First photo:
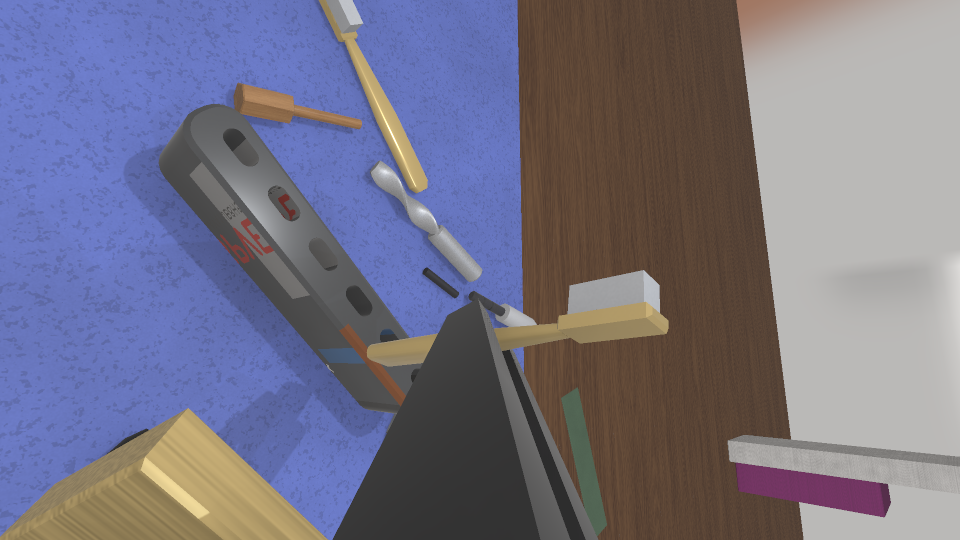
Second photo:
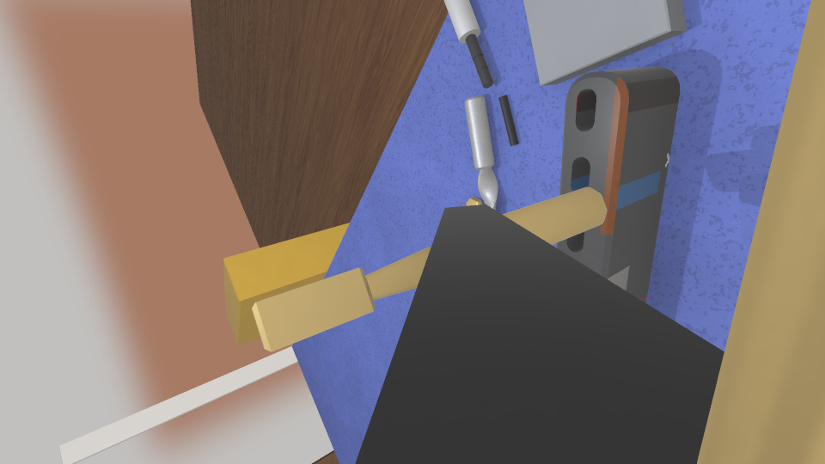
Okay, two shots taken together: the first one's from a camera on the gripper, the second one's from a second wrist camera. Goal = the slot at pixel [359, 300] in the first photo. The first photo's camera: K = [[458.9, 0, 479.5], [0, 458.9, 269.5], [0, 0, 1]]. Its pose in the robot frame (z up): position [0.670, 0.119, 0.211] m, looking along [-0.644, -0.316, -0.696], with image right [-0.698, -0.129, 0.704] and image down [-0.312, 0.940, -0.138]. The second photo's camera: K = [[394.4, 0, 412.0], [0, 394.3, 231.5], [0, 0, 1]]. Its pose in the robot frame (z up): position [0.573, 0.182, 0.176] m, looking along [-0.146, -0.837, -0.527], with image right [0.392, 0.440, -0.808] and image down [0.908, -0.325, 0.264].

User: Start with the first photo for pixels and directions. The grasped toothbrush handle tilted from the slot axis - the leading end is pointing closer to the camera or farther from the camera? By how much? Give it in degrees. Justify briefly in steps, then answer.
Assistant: If it were straight, the grasped toothbrush handle would be seen about 32° from end-on
It's seen about 35° from end-on
Its rear end leans 35 - 32 = 3° farther from the camera, so its leading end points closer to the camera
=> closer, 3 deg

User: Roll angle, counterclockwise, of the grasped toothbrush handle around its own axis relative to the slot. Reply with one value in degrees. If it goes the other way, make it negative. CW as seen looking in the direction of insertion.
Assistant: +28

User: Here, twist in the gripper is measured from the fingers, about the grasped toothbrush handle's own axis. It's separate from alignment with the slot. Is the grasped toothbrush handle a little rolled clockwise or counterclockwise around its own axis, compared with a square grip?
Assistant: counterclockwise

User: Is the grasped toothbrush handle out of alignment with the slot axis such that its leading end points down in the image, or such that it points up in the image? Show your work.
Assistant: Leading end at [375, 356]
50 mm back along its center line: [464, 344]
If it were straight, that would be at [459, 355]
The difference has a component of 10.1 px up in the image
At about 3.1 px/mm, that's 10.1 / 3.1 = 3.3 mm
Its rear end leans asin(3.3 / 50) = 4° that way, so its leading end points down in the image
=> down

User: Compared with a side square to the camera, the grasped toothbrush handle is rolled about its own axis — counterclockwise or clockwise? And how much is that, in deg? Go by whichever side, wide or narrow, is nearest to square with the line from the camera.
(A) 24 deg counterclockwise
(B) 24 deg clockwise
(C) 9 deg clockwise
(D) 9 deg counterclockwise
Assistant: B
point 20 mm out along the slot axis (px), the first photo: [386, 296]
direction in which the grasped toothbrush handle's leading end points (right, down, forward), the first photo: [-0.73, 0.20, 0.65]
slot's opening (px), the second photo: [575, 235]
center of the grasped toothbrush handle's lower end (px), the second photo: [599, 203]
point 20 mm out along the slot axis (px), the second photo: [544, 249]
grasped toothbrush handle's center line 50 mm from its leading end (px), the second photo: [490, 243]
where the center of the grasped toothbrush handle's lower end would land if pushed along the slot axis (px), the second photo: [614, 197]
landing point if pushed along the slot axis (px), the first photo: [363, 356]

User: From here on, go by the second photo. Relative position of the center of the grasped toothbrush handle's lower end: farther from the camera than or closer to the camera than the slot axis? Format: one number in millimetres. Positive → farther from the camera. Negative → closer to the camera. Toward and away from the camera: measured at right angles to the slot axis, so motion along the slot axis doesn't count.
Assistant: -21.9

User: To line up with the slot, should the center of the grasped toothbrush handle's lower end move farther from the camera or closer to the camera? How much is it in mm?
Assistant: farther, 21.9 mm
